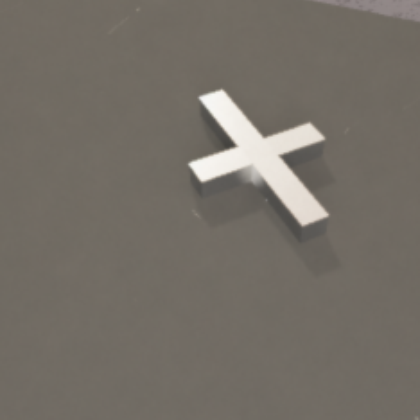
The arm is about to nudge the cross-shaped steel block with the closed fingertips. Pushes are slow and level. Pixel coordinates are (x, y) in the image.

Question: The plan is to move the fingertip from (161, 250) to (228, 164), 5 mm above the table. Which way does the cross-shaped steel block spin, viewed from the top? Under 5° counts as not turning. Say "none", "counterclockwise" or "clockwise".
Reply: clockwise
